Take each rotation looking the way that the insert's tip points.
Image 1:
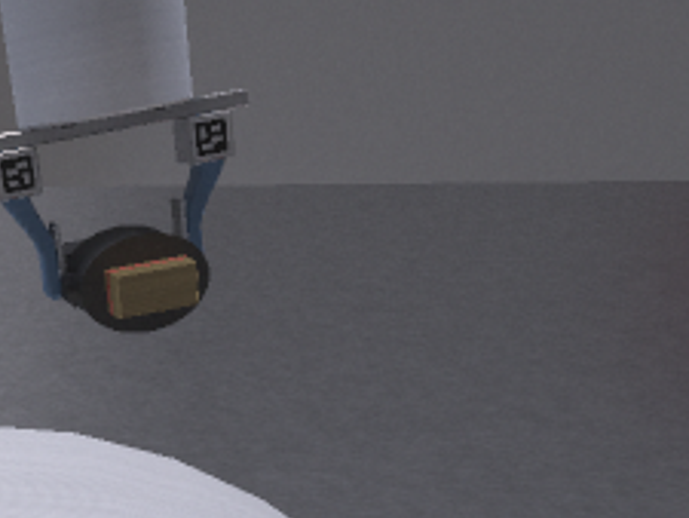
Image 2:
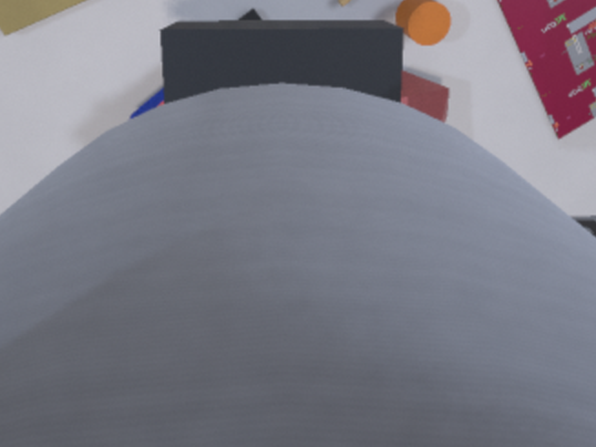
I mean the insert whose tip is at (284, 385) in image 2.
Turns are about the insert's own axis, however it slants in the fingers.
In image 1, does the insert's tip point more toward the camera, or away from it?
Toward
